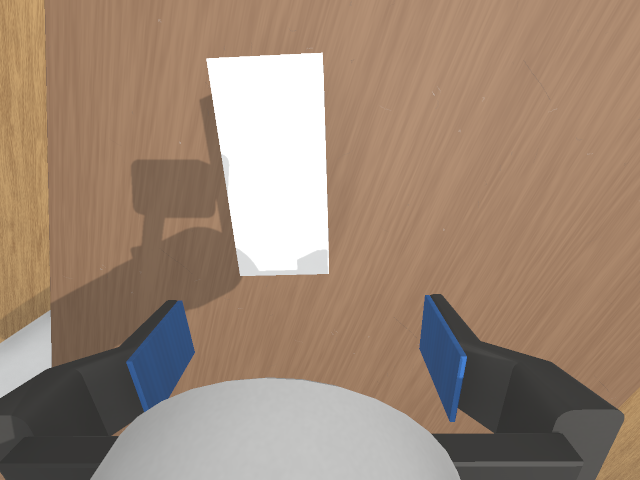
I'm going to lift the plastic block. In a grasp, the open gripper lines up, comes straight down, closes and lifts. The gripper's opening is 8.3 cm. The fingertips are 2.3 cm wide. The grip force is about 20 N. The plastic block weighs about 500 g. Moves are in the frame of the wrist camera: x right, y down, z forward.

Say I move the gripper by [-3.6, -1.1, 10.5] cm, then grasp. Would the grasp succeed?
No.

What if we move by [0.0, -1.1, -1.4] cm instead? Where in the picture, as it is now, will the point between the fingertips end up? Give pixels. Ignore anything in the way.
[301, 301]

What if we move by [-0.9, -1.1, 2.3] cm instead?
[285, 283]

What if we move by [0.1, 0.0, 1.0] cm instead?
[308, 317]

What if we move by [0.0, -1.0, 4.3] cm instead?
[309, 280]

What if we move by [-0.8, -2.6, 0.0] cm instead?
[280, 251]

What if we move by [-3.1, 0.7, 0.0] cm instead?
[216, 345]

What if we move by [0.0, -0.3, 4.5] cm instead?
[308, 292]

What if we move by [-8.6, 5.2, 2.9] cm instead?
[118, 419]
